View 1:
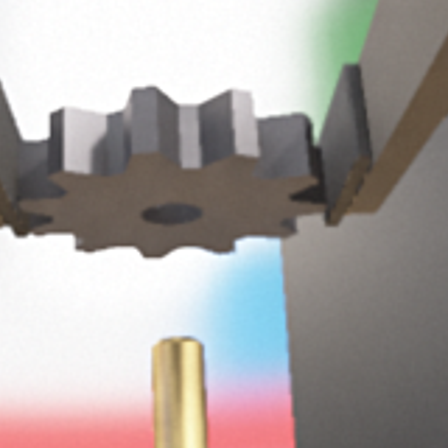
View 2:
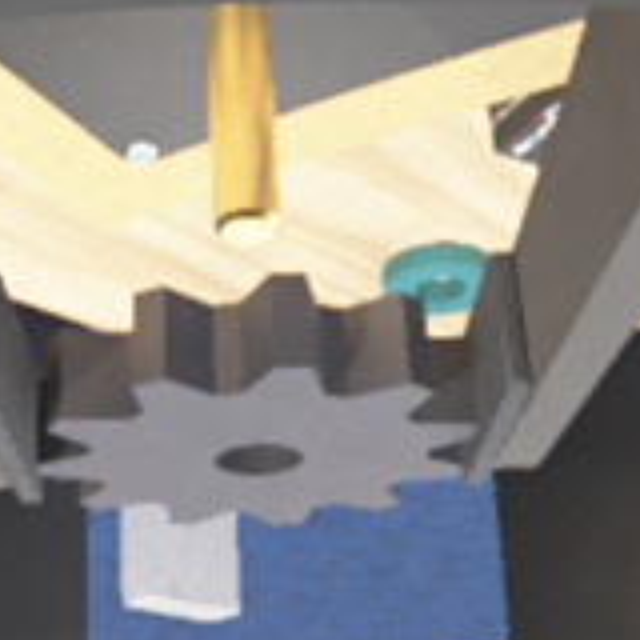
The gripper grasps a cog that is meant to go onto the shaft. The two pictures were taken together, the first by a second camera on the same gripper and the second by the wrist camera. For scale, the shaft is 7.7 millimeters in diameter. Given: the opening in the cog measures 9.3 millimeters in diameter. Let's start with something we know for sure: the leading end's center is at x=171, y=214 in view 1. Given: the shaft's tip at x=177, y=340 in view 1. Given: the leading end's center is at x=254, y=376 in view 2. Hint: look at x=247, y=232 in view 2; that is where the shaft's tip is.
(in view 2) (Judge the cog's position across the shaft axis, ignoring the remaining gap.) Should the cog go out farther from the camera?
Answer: Yes
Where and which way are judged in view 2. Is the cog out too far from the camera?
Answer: No
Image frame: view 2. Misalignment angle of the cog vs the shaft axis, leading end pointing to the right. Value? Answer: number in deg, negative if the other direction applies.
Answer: 0
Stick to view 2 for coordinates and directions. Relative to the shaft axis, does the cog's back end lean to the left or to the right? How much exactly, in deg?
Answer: 0 degrees
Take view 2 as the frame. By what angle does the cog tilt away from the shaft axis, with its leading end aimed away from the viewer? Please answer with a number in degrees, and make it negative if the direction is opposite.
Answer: 0
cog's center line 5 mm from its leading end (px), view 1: x=170, y=182
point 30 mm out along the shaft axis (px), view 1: x=169, y=147
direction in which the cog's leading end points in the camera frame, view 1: [0.04, 0.96, -0.27]
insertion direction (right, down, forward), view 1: [0.04, 0.96, -0.27]
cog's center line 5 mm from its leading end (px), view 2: x=257, y=420
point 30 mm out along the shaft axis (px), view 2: x=259, y=482
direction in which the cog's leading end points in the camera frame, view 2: [-0.04, -0.96, 0.27]
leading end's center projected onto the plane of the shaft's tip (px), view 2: x=247, y=225
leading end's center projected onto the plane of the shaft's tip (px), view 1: x=177, y=338
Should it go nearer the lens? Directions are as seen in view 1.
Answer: No
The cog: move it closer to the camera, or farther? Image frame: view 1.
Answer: Farther
